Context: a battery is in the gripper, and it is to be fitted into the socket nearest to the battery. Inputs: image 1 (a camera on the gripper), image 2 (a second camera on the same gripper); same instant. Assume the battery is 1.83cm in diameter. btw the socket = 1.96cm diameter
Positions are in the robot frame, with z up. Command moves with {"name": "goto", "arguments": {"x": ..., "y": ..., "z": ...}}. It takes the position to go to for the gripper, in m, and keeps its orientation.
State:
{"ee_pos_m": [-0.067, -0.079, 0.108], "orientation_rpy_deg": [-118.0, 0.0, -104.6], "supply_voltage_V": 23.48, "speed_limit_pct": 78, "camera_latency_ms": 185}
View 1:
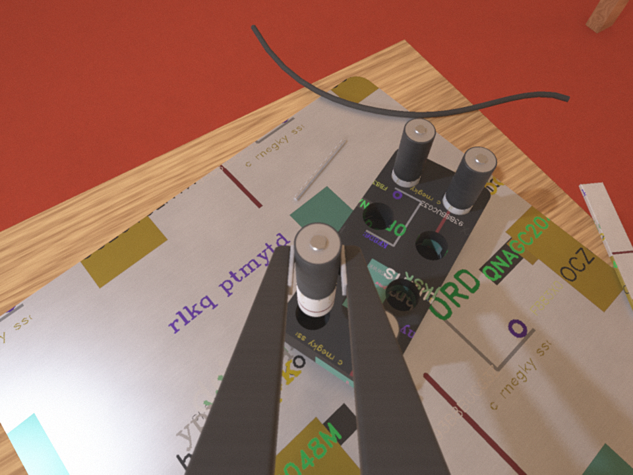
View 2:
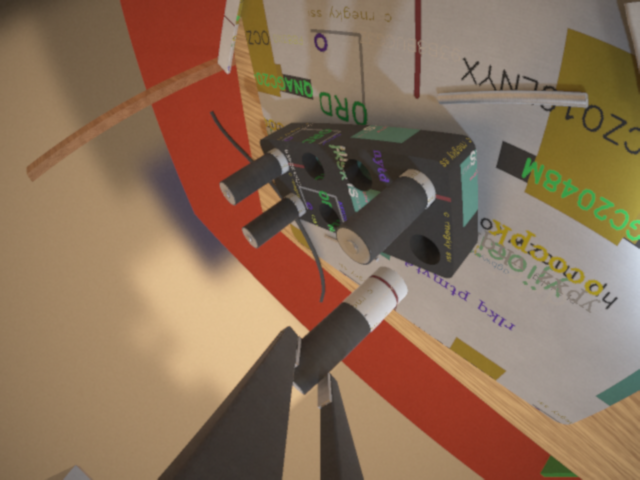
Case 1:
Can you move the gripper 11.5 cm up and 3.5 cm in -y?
{"name": "goto", "arguments": {"x": -0.067, "y": -0.114, "z": 0.223}}
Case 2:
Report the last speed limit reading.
78%
